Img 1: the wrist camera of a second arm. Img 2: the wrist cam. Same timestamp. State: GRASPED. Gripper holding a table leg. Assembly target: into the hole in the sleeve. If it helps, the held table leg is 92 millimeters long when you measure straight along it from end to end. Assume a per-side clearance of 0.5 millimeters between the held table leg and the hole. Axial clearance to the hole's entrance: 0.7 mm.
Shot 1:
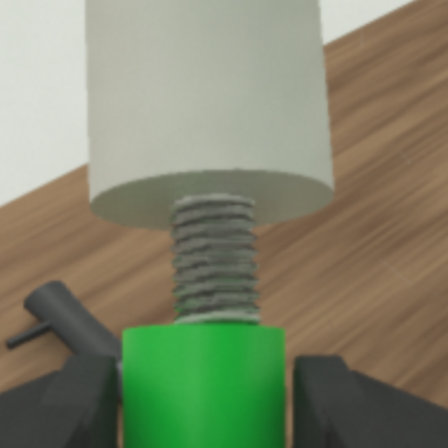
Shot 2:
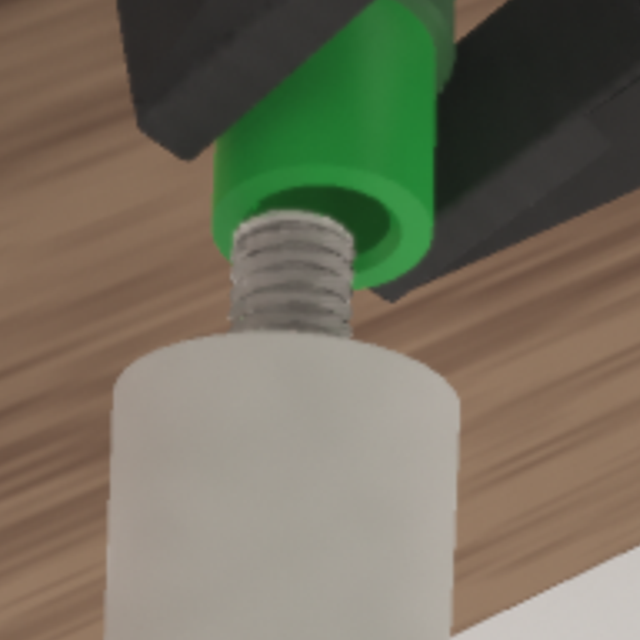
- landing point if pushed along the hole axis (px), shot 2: [293, 232]
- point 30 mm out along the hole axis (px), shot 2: [310, 596]
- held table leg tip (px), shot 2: [293, 240]

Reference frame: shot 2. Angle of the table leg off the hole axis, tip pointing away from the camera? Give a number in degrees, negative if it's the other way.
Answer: -3.7

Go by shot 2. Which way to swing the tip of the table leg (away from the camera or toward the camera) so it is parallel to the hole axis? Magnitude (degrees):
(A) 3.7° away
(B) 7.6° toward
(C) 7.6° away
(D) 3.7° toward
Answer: A
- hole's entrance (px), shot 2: [321, 233]

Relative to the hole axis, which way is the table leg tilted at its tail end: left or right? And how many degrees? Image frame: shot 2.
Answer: left, 0.4°
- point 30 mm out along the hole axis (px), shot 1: [203, 60]
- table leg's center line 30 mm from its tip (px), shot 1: [204, 64]
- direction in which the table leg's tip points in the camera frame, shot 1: [0.05, 0.99, -0.12]
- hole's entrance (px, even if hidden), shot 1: [204, 331]
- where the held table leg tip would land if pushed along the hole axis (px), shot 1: [217, 332]
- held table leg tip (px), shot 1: [217, 325]

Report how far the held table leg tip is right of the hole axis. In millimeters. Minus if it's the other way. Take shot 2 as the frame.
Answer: -2

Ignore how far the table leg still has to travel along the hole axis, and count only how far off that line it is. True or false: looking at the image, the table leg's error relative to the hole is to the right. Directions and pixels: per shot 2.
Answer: False
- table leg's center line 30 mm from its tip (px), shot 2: [278, 611]
